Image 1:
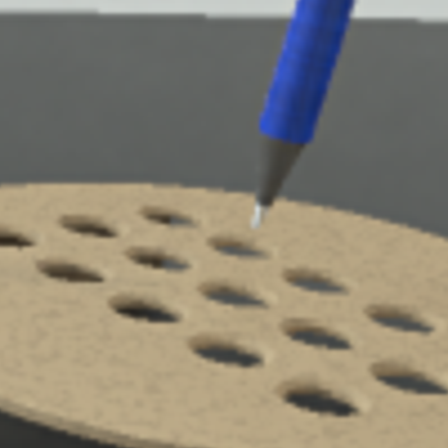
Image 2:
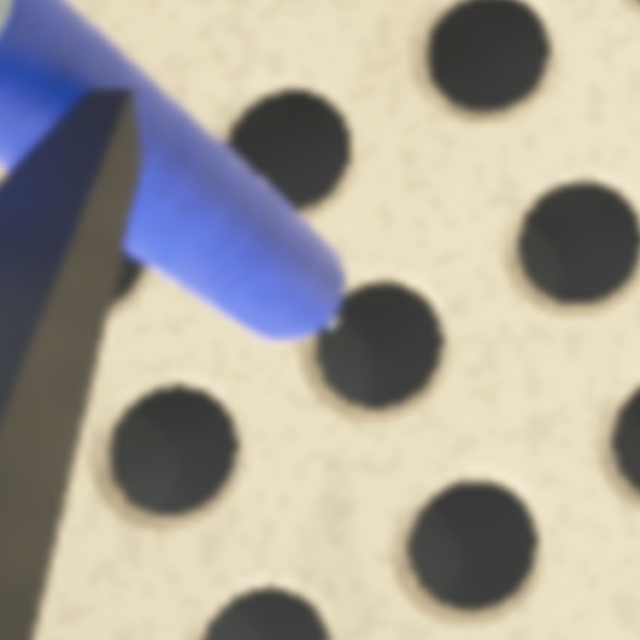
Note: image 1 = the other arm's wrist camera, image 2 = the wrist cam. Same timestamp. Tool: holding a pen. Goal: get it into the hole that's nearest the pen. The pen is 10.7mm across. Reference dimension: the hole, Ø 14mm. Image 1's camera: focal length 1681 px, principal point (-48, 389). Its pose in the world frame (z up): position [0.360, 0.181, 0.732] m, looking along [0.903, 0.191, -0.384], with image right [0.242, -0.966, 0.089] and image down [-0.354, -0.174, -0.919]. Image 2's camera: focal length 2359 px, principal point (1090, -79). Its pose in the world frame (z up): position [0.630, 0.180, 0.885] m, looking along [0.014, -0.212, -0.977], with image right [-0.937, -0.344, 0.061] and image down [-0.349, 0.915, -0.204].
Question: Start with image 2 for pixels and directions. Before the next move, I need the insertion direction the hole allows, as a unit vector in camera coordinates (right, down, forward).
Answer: [-0.06, 0.20, 0.98]
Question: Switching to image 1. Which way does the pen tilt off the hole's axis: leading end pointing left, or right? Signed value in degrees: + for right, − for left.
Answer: -7
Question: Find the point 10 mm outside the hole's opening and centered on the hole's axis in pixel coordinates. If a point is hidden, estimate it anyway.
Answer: (245, 246)
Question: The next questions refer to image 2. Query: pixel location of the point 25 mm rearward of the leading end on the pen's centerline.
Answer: (273, 273)
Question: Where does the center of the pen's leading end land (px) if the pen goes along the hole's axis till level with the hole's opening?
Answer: (363, 324)
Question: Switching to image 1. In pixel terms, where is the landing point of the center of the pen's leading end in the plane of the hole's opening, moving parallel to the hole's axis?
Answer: (245, 291)
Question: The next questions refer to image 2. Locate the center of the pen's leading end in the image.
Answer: (331, 319)
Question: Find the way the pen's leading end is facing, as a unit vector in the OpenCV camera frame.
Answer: [-0.09, 0.33, 0.94]
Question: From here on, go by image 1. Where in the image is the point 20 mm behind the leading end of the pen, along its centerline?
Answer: (285, 132)
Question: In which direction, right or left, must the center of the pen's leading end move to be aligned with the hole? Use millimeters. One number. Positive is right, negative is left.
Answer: -1.5
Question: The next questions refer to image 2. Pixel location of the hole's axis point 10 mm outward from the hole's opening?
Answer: (353, 341)
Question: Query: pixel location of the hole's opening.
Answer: (376, 344)
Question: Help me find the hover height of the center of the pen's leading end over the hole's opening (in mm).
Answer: 13.6
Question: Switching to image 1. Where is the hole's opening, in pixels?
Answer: (237, 293)
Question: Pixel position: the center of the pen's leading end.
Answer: (256, 227)
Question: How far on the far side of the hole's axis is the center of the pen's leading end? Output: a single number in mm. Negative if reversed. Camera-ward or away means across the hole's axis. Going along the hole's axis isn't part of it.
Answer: +2.0
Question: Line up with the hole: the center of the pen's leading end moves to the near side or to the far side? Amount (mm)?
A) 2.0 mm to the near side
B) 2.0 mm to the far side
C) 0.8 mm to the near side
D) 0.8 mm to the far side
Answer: A
